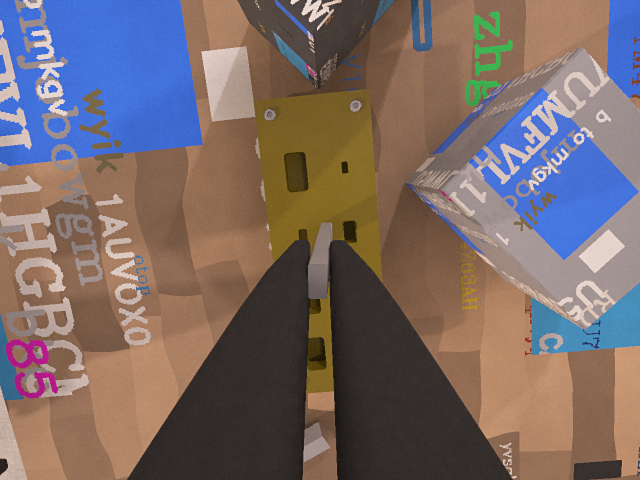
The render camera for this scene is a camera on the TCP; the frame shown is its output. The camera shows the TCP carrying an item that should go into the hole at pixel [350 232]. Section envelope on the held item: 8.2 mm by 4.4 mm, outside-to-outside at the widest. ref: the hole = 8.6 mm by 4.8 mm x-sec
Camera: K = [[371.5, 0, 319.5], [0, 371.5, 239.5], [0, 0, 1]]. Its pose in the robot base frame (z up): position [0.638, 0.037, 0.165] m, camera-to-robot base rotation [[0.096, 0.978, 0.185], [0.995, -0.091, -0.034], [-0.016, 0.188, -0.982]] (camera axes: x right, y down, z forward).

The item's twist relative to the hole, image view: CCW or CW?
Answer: CW

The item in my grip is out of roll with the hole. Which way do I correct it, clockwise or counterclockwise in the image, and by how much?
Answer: Counterclockwise, by 5.5°.

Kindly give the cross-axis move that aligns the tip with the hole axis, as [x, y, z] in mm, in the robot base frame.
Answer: [0.6, 9.0, 0.0]

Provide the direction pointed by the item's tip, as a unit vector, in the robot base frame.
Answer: [-0.01, 0.03, -1.00]

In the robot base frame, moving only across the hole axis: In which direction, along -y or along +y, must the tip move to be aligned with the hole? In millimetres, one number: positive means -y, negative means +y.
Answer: -9.0

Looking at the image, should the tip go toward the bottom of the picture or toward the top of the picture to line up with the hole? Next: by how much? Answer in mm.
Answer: 0.3 mm up

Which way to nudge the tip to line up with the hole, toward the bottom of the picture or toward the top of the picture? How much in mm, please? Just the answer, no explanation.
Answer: 0.3 mm up

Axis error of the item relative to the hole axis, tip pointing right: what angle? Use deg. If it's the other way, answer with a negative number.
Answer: 1.9

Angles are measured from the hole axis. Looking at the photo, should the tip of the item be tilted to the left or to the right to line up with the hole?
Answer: To the left.
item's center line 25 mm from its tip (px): (324, 247)
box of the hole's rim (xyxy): [343, 220, 357, 243]
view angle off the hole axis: 10.3°

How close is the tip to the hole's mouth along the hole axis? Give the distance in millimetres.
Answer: Hard to tell when looking along the axis: roughly 0 to 9 mm. A look from the side would help.
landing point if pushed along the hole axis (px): (326, 232)
